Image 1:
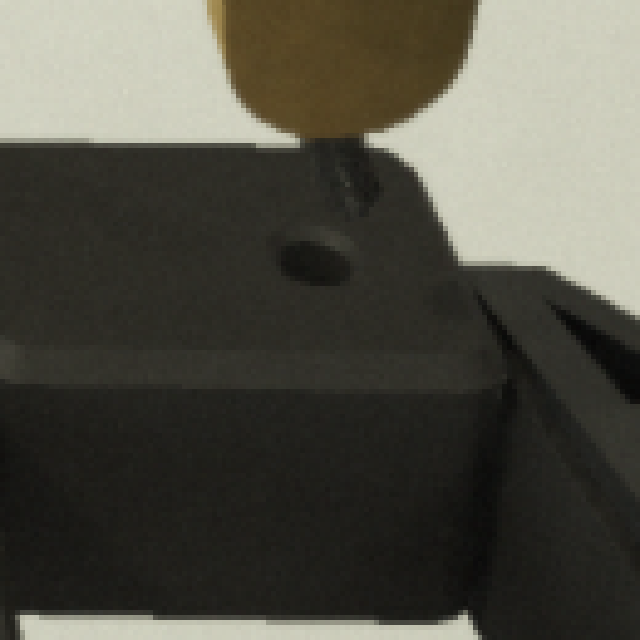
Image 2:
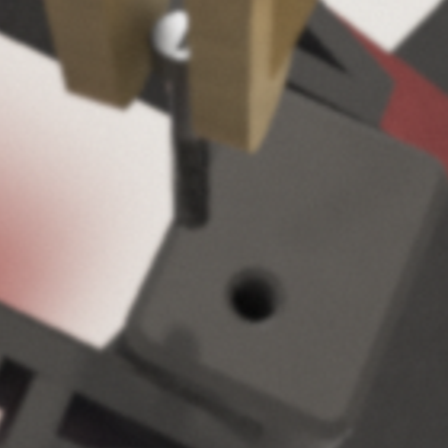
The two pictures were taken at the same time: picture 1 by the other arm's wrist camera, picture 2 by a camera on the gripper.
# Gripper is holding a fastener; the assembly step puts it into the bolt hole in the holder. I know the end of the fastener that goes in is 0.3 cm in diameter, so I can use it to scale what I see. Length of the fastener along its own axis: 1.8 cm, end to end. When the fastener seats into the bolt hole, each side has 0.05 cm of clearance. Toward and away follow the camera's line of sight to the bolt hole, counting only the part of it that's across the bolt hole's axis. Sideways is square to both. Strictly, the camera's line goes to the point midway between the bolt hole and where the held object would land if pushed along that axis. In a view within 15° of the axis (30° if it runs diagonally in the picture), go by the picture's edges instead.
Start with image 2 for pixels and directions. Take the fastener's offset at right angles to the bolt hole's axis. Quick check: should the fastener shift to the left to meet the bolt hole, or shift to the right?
It should shift to the right.
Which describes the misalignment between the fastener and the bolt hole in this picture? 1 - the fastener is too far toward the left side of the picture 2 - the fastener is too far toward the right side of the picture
1
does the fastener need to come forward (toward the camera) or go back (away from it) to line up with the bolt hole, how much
forward, 0.7 mm
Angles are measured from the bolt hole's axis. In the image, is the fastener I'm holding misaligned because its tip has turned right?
Yes
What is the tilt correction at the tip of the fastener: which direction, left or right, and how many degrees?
Left, 16°
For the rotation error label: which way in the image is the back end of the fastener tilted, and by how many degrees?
Left, 16°
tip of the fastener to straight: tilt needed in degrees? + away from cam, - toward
+22°
